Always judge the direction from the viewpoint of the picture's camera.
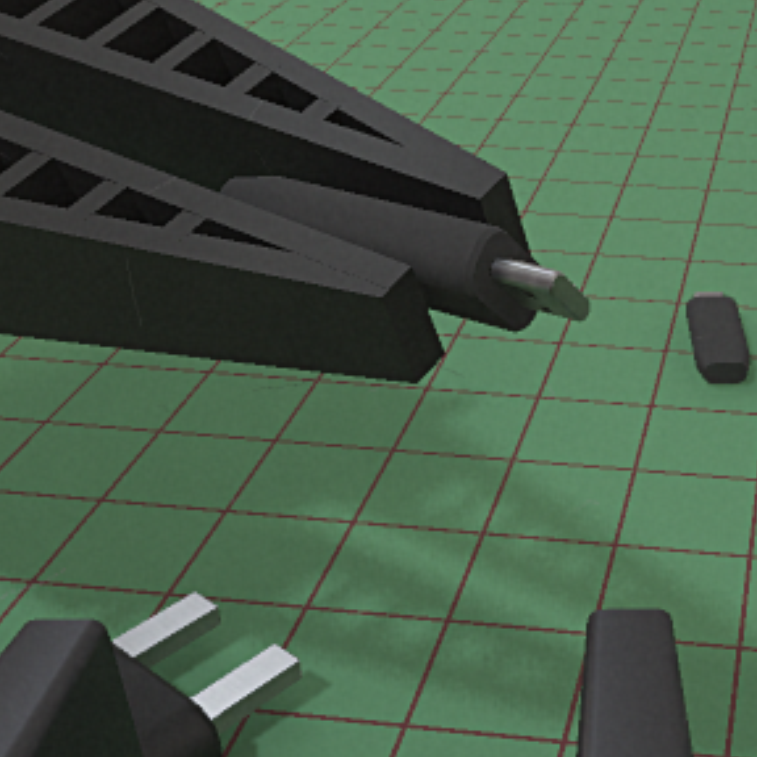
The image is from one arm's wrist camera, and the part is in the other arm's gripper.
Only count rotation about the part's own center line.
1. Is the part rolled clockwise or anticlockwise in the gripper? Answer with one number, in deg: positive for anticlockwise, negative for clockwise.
26
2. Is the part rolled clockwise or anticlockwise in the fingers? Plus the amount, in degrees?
Anticlockwise, 26°
